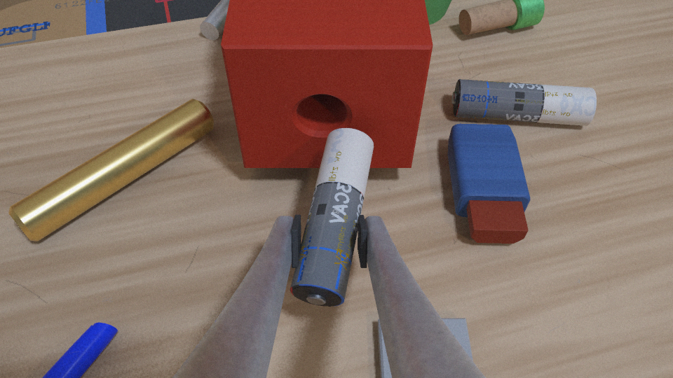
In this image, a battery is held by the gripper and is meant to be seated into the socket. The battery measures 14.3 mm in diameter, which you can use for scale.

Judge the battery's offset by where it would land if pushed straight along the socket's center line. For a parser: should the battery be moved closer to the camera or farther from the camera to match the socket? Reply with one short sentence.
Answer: It should be moved closer to the camera.

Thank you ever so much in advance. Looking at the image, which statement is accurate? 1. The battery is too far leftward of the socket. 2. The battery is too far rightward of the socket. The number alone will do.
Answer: 2

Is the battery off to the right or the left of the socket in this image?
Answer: The right

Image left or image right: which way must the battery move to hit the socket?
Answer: Image left

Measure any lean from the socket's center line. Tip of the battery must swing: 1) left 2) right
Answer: 1

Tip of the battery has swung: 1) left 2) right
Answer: 2

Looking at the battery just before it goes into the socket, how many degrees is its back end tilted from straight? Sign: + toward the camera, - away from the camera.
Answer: -7°

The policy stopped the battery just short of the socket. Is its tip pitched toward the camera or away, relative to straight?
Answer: Its tip is pitched toward the camera.

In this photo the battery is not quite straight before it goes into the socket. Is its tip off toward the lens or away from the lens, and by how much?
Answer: Toward the lens, 7°
